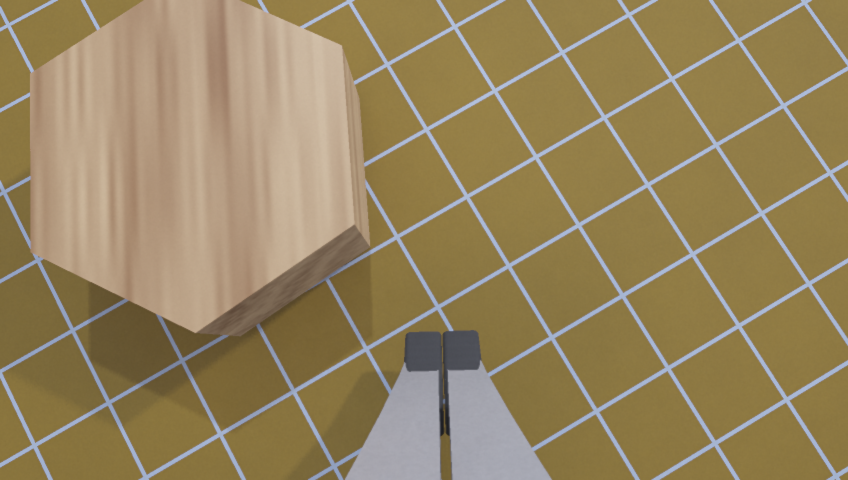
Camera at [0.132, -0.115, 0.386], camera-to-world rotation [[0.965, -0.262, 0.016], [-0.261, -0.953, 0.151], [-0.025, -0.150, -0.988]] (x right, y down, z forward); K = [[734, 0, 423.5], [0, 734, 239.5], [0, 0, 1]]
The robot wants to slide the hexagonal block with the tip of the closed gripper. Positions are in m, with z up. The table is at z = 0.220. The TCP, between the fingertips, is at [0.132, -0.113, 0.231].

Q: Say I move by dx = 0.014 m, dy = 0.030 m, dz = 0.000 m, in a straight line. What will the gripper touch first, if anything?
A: Nothing

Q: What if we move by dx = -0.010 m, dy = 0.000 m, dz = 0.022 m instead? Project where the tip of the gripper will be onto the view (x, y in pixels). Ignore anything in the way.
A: [390, 358]

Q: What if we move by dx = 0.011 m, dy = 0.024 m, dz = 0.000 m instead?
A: [462, 223]
